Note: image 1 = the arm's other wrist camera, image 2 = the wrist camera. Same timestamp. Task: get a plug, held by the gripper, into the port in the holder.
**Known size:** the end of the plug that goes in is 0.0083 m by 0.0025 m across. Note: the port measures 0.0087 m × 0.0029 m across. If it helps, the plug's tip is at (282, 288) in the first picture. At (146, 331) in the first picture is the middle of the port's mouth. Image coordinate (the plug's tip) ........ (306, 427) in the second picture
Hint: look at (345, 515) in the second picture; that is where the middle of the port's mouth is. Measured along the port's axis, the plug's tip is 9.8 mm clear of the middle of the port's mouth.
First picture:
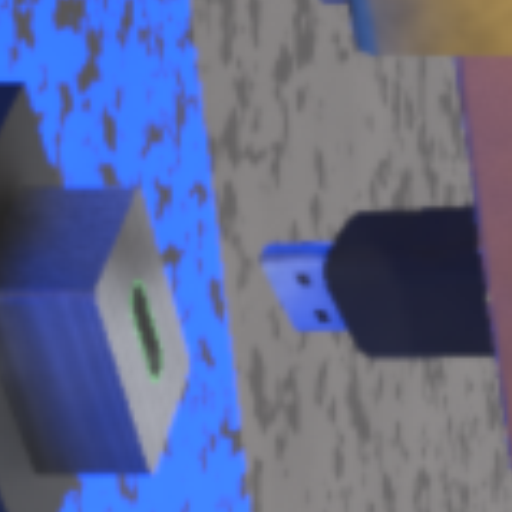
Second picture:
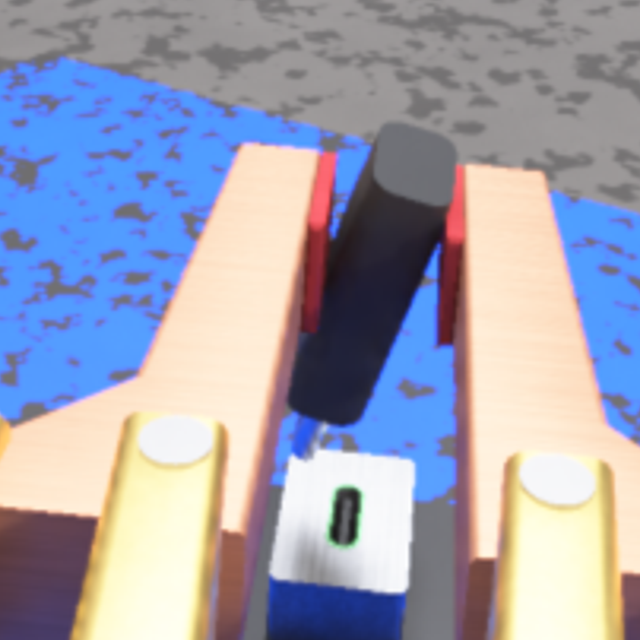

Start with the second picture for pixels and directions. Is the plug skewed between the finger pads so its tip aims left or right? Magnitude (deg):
13° left

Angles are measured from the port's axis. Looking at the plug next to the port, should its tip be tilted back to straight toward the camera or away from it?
Its tip should be tilted back toward the camera.

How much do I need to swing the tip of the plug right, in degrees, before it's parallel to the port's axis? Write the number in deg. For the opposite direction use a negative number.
+13

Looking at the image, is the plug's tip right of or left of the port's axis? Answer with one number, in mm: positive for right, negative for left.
-4.6

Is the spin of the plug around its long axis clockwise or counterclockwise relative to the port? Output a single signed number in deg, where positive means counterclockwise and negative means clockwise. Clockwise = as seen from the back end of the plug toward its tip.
+1

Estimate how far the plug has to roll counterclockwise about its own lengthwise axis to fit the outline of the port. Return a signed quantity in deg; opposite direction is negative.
-1
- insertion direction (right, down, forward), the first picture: [-0.99, 0.01, 0.11]
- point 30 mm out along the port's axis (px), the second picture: (368, 248)
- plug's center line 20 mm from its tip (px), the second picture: (364, 287)
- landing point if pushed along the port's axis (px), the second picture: (300, 512)
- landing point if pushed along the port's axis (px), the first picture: (160, 289)

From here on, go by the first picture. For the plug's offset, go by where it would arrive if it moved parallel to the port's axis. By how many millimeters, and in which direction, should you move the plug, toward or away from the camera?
3.3 mm toward the camera

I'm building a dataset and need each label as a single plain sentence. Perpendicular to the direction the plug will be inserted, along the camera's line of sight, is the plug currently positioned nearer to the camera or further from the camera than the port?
It is positioned further from the camera.
